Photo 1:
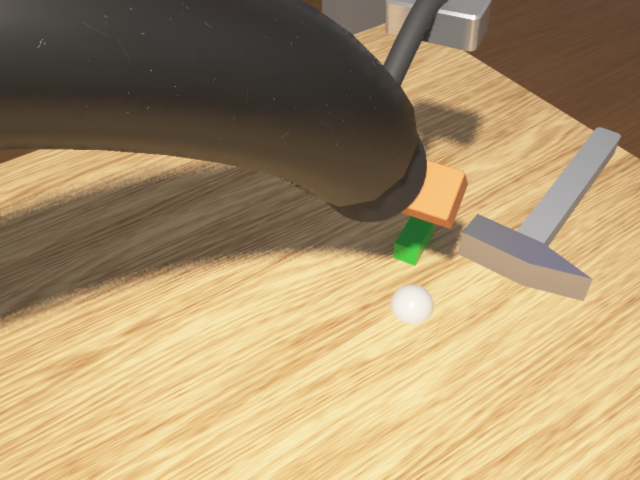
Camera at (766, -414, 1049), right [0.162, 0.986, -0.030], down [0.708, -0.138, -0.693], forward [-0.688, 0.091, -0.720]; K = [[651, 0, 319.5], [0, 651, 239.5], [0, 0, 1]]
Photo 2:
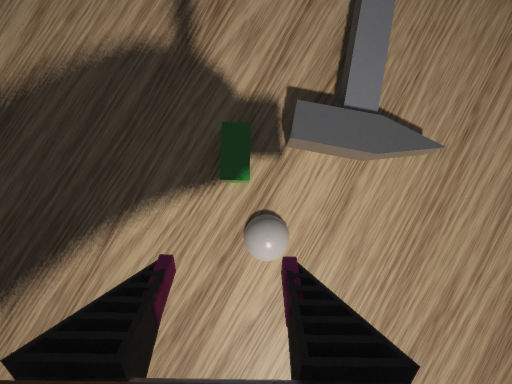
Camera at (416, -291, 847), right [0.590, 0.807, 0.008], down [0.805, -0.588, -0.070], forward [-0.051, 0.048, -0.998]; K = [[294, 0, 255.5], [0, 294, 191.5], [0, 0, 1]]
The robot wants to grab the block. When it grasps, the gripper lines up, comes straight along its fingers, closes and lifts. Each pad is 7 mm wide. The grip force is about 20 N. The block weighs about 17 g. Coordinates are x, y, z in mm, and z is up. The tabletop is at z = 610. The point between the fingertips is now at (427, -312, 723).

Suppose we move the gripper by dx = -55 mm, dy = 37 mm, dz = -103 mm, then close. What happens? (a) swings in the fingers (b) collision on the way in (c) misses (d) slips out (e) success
e

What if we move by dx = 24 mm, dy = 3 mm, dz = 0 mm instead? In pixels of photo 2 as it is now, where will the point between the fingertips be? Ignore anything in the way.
(268, 306)

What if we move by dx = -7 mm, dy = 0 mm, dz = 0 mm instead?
(218, 249)

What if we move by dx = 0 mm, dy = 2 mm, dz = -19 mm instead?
(234, 254)
